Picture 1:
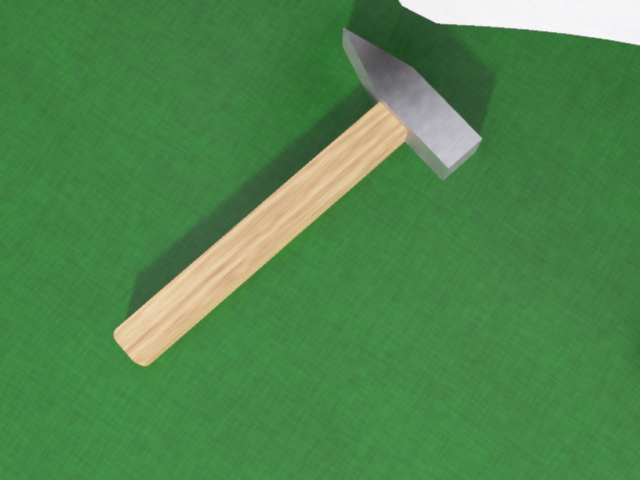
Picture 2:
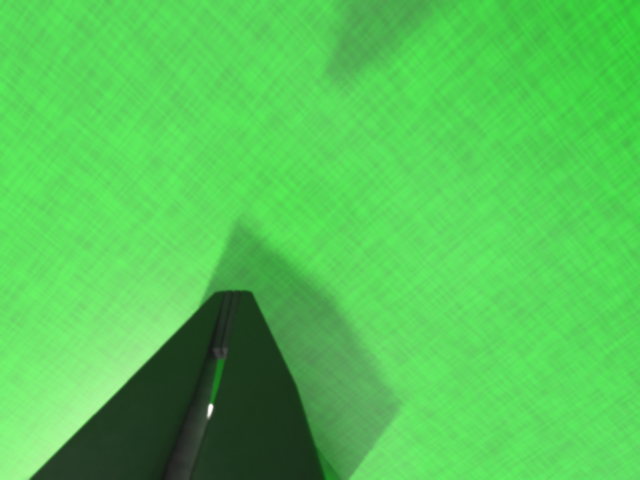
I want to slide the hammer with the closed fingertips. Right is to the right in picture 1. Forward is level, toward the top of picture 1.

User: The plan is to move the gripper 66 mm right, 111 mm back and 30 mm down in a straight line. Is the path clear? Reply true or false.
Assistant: false
